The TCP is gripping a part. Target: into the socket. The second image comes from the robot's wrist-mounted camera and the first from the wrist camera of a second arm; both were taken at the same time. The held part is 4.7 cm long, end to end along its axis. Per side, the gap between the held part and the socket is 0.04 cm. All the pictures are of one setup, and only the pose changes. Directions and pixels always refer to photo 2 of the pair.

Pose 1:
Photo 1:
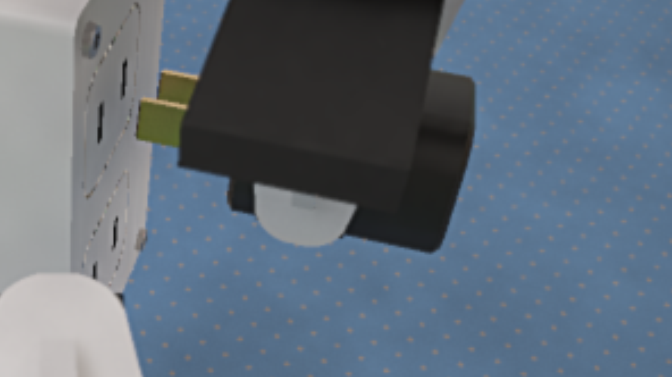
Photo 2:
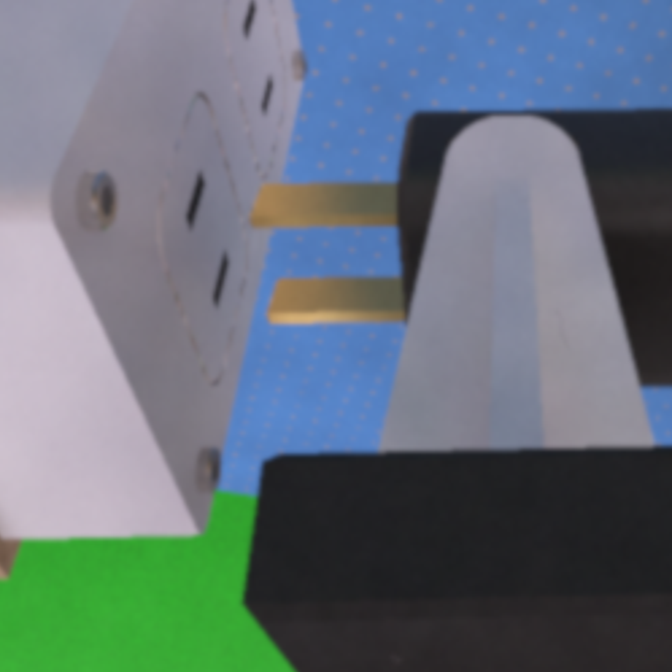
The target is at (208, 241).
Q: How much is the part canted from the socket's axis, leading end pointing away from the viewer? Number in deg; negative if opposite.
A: 0
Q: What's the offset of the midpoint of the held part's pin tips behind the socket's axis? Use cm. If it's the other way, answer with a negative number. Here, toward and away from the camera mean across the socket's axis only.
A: -0.04
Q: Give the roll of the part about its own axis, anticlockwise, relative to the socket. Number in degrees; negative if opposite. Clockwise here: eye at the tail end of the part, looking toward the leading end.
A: -12
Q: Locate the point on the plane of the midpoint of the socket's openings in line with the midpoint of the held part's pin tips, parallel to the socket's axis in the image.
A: (207, 255)

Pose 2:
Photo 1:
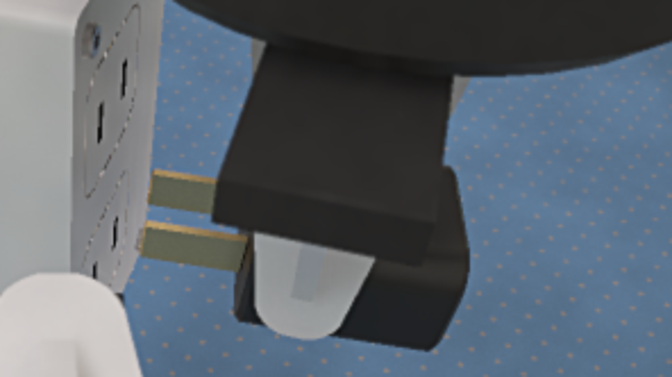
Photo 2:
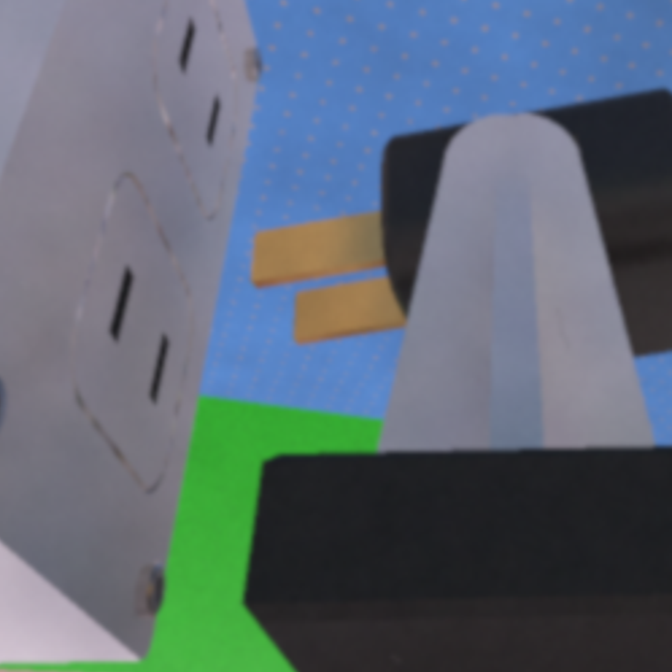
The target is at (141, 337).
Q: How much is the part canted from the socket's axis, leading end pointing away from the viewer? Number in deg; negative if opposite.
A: 7
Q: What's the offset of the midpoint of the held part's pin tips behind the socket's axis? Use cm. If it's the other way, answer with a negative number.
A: 1.52
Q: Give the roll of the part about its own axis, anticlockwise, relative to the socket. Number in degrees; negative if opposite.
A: 0
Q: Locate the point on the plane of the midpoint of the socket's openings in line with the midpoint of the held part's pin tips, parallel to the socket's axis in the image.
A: (191, 291)

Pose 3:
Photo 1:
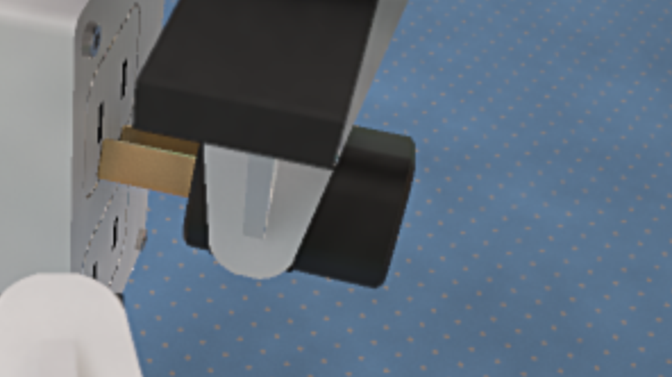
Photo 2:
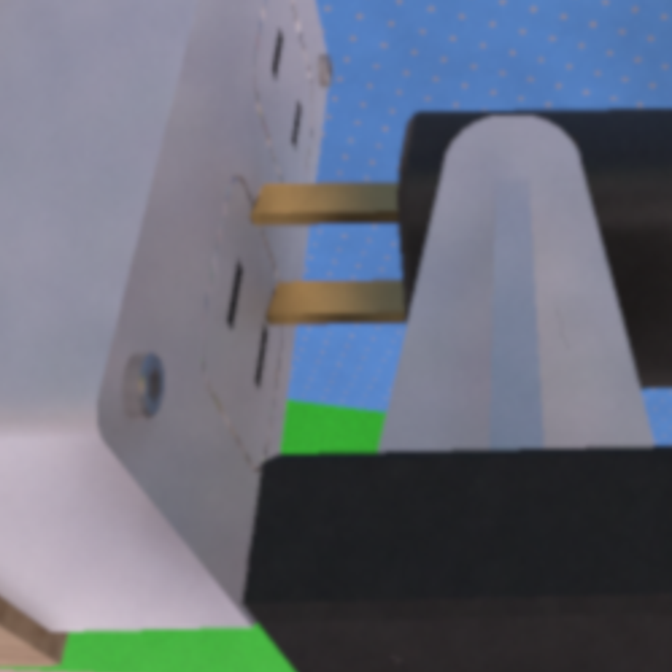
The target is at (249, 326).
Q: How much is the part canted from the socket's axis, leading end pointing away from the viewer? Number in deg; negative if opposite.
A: 0
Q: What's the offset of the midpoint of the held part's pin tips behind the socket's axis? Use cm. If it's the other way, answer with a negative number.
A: 0.52
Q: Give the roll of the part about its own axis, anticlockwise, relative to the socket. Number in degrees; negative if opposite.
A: -24
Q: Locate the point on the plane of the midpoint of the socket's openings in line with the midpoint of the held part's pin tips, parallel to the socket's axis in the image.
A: (262, 255)

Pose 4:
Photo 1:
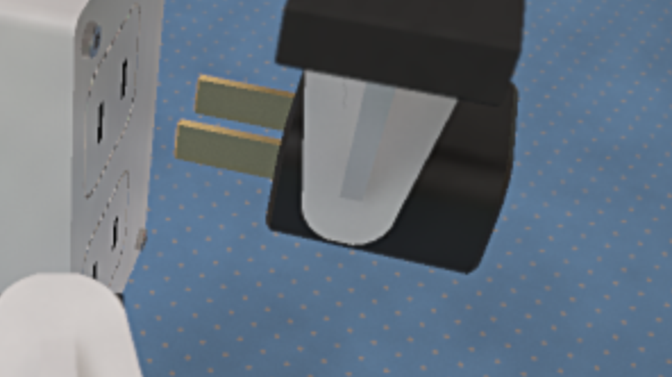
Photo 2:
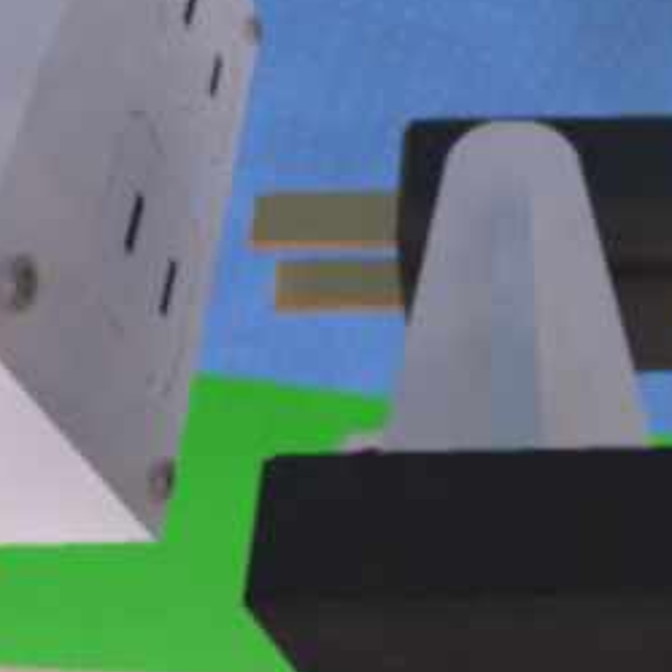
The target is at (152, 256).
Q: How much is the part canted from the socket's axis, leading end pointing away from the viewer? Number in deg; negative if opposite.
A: 0
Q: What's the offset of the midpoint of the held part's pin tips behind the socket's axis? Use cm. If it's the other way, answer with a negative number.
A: 0.00
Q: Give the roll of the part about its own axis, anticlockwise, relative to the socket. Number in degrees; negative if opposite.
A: 0
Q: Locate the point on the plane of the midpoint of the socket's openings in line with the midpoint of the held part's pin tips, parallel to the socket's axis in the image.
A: (152, 256)

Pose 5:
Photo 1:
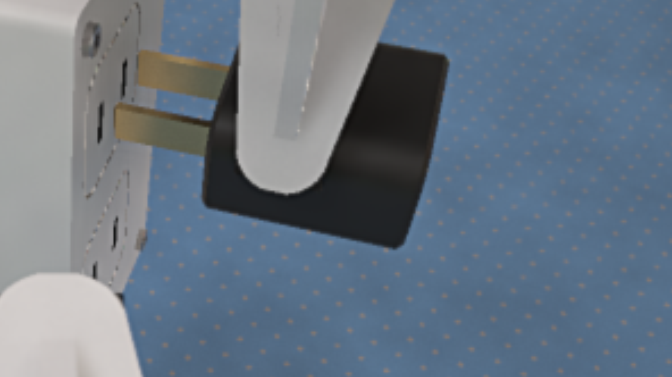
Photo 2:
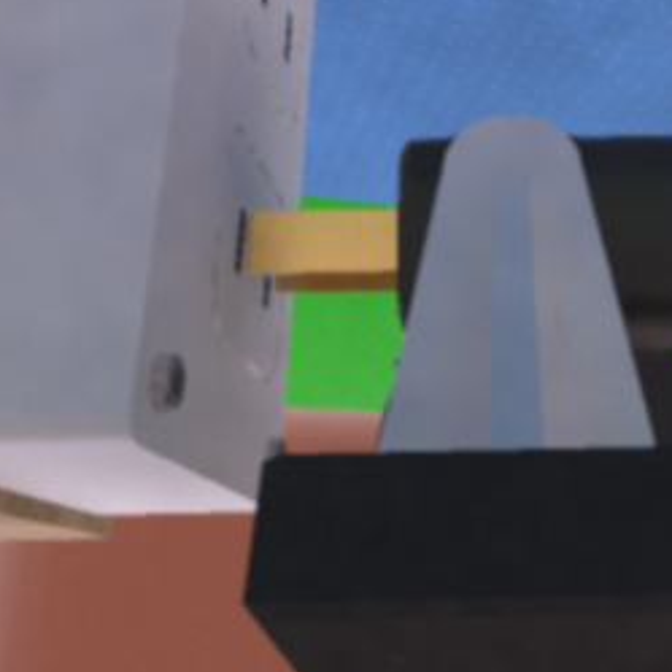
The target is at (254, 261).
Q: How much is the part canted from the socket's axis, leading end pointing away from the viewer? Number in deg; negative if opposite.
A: 0
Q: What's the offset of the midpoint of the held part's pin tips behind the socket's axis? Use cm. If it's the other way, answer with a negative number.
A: -0.24
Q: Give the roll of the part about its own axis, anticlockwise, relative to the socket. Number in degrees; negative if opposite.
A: 9
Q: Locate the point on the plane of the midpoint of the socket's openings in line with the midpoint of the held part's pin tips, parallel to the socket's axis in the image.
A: (249, 255)
